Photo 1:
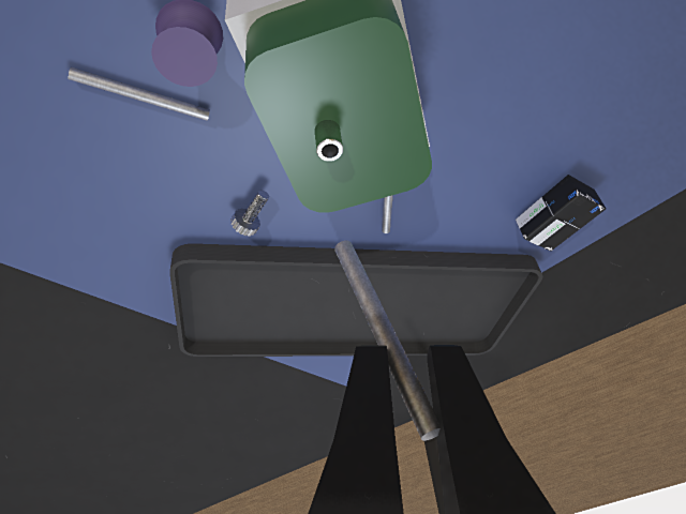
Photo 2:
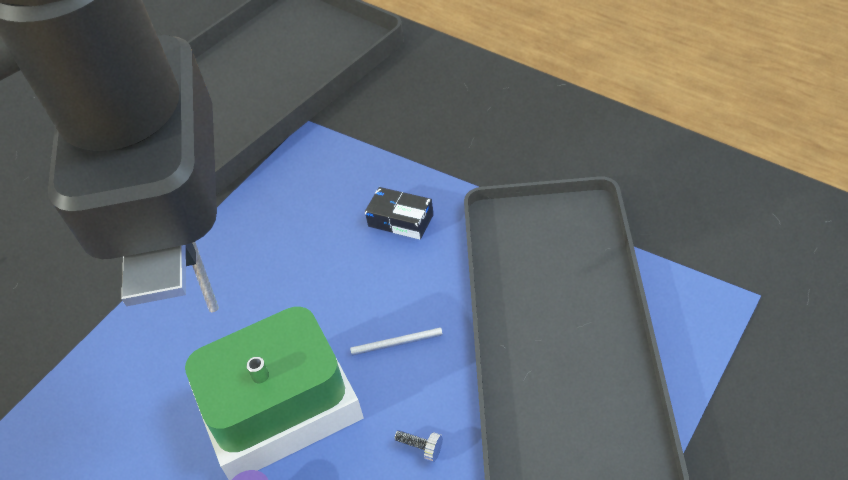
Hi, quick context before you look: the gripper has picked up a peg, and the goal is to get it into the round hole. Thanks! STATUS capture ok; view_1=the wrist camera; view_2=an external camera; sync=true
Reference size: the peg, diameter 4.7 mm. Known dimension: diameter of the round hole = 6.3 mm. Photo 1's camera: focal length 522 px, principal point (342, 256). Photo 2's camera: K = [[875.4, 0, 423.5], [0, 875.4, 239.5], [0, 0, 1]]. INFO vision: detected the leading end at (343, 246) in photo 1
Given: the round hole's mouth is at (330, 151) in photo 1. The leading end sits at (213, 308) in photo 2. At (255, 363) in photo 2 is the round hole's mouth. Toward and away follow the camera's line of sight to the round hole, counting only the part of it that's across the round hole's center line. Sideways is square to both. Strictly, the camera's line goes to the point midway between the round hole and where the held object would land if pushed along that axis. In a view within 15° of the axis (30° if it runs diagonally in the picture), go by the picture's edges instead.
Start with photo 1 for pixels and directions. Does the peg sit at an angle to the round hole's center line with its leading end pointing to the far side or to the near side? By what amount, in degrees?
near side, 1 degree
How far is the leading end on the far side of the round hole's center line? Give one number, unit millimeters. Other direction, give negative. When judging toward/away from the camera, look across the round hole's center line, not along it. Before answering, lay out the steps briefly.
Photo 1: leading end at (343, 246), round hole at (330, 151)
Photo 2: leading end at (213, 308), round hole at (255, 363)
Let g be the gap along the axis, d the offset away from photo 1's camera, and s the offset to the right in photo 1
s ≈ 0.0 mm
In photo 1 it looks 24.8 mm out along the axis: 0.61 g + 0.79 d = 24.8
In photo 2 it looks -6.7 mm across the axis (right is positive): 0.98 d + 0.19 s = -6.7
Solving: g = 49.5 mm, d = -6.8 mm
Answer: -6.8
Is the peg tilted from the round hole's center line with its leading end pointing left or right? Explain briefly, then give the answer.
Leading end at (343, 246)
50 mm back along its center line: (425, 420)
If it were straight, that would be at (368, 433)
The difference has a component of 58.6 px right
At about 5.0 px/mm, that's 58.6 / 5.0 = 11.7 mm
Its rear end leans asin(11.7 / 50) = 14° that way, so its leading end points left
Answer: left
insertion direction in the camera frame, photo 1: [-0.10, -0.75, 0.65]
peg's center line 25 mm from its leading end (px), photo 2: (198, 265)
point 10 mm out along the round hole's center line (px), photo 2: (250, 352)
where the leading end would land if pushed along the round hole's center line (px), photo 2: (241, 367)
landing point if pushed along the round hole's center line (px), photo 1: (327, 134)
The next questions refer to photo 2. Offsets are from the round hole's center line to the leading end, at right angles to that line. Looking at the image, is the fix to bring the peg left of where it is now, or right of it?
The fix is to bring it right.
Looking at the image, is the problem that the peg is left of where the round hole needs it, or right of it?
It's left of it.
